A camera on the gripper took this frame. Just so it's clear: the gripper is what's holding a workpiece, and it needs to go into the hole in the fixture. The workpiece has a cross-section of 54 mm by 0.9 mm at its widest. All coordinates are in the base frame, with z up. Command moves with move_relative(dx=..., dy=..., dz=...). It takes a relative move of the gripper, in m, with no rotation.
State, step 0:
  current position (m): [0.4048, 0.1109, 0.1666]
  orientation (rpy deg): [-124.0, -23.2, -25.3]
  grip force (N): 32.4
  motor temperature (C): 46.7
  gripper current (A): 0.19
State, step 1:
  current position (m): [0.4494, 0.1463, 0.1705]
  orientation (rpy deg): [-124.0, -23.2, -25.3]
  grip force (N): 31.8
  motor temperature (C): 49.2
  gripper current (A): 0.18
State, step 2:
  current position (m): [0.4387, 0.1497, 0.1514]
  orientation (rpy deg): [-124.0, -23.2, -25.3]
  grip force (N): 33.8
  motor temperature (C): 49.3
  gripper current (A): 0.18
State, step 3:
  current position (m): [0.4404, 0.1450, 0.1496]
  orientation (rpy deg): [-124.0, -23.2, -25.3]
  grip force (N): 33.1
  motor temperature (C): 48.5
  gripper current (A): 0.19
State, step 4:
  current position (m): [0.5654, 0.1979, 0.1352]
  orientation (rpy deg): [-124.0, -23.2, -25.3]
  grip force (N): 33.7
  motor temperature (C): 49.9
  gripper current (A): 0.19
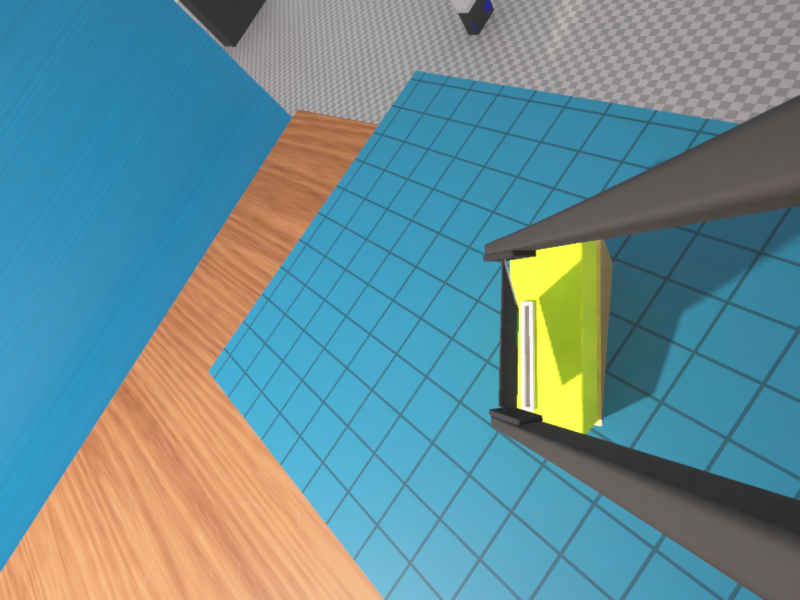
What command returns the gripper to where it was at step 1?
move_relative(dx=-0.1160, dy=-0.0516, dz=0.0353)
